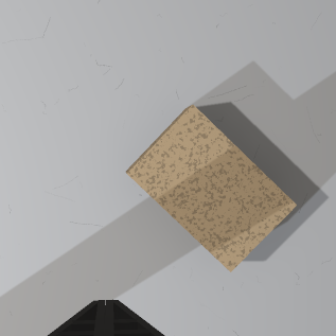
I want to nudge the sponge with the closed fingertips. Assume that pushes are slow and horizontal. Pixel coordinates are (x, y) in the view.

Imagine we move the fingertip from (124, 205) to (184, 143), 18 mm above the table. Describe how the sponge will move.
It slides, and turns clockwise by about 40° (seen from above).
